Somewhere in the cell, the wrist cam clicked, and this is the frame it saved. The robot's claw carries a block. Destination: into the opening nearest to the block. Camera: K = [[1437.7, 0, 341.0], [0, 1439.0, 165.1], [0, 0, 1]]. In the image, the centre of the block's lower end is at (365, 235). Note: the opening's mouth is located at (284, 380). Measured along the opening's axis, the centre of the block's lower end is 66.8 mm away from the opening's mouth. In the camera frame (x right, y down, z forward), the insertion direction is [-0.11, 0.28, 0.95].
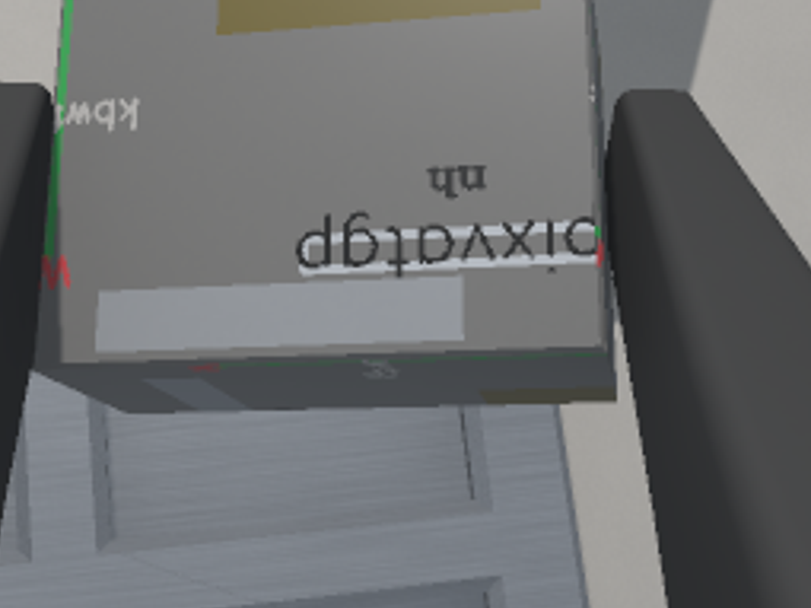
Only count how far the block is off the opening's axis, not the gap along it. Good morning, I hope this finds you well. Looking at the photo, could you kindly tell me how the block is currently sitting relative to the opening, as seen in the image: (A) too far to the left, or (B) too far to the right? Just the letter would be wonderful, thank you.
B
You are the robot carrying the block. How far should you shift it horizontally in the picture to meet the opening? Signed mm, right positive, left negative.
-2.8 mm
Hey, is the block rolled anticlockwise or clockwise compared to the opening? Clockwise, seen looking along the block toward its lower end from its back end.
clockwise
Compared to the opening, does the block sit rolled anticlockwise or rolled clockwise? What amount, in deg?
7 degrees clockwise
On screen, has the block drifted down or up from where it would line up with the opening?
Up
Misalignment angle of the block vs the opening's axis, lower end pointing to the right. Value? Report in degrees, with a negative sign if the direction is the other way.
19
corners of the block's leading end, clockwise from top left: (152, 93), (596, 61), (612, 398), (133, 410)
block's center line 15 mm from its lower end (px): (332, 188)
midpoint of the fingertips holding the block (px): (333, 141)
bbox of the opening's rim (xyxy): [93, 235, 477, 538]
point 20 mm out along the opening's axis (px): (296, 358)
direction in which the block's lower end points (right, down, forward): [0.21, 0.32, 0.92]
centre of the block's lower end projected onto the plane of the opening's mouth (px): (304, 347)
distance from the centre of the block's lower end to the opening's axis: 5.5 mm
